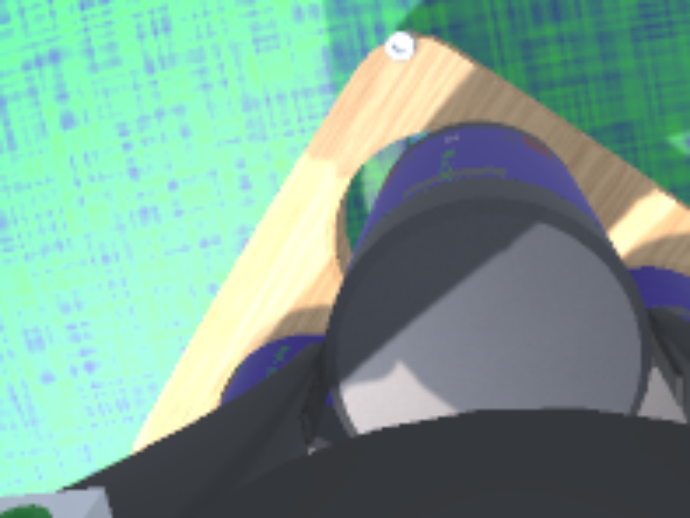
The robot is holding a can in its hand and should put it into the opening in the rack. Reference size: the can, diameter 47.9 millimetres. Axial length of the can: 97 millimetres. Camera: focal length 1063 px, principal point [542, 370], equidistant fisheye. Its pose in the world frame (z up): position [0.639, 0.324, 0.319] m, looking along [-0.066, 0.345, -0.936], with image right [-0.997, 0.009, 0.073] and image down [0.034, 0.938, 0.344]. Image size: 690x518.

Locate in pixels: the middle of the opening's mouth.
[441, 238]
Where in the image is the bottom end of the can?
[478, 222]
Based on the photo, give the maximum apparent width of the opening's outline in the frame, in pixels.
216 px
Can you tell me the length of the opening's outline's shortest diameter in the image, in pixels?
208 px
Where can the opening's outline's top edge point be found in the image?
[439, 131]
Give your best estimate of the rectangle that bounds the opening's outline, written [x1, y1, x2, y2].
[334, 131, 549, 341]
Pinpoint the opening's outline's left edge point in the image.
[333, 241]
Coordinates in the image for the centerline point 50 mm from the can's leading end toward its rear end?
[483, 279]
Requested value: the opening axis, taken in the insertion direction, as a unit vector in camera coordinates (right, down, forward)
[-0.07, -0.34, 0.94]
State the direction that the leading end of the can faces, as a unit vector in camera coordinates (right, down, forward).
[-0.07, -0.34, 0.94]
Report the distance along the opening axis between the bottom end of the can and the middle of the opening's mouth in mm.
Hard to tell when looking along the axis: probably 0 to 17 mm. A look from the side would settle it.
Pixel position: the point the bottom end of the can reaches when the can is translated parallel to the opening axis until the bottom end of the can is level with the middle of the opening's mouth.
[478, 221]
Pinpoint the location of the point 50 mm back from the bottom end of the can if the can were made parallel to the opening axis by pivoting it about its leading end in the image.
[483, 279]
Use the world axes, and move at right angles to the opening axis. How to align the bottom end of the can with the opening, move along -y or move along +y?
+y
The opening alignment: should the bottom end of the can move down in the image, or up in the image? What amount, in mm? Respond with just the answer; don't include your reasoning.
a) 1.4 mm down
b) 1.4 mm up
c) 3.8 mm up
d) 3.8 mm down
d
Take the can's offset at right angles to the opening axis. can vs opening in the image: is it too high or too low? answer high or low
high
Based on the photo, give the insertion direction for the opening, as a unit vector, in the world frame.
[0.00, 0.00, -1.00]
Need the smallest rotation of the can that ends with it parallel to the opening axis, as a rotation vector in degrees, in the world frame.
[0, 0, 0]
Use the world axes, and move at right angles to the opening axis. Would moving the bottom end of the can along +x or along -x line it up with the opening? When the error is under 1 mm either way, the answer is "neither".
+x
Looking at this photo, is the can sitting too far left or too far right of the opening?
It's sitting too far right.
